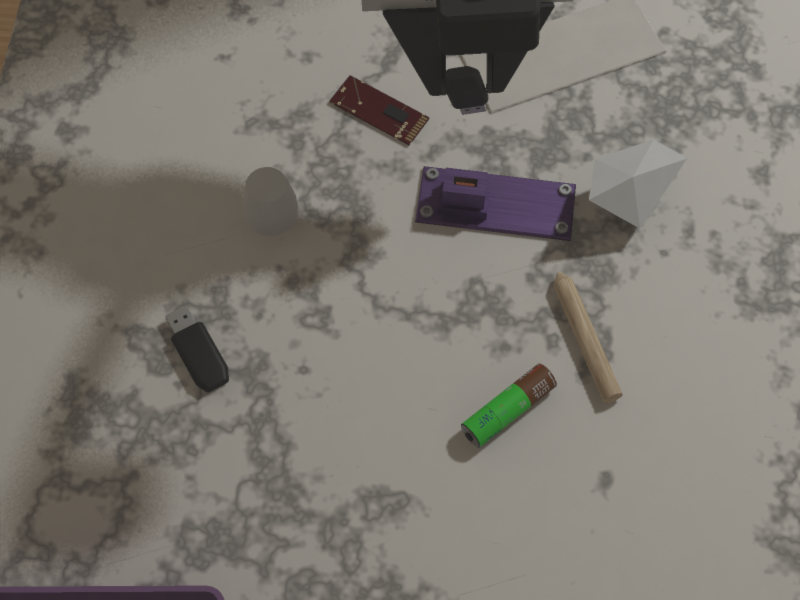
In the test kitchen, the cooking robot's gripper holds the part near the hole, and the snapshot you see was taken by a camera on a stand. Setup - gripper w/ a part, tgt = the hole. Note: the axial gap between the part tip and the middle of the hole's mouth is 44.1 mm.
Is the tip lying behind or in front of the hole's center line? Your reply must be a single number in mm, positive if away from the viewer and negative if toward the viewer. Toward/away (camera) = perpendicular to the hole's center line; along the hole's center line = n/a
+14

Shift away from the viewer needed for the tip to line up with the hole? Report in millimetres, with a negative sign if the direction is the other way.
-14

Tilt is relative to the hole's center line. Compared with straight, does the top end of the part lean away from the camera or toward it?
toward
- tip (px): (473, 109)

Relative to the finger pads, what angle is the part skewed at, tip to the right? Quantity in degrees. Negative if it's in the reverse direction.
+12
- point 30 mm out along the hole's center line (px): (468, 149)

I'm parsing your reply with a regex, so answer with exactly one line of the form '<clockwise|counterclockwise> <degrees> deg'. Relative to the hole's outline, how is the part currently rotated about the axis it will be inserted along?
counterclockwise 11 deg

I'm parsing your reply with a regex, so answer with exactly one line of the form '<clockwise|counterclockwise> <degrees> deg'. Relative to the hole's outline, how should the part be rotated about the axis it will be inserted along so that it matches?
clockwise 11 deg
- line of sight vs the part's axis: 22°

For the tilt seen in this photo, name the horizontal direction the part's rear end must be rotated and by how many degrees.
Right, 10°

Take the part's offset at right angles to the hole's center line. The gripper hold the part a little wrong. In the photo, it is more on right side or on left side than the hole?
Right side
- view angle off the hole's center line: 31°
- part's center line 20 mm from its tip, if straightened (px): (475, 84)
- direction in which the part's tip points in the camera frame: [0.20, 0.21, 0.96]
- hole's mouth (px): (465, 181)
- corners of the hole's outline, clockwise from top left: (454, 176), (478, 179), (477, 187), (452, 184)
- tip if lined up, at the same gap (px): (469, 133)
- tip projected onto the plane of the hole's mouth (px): (469, 158)
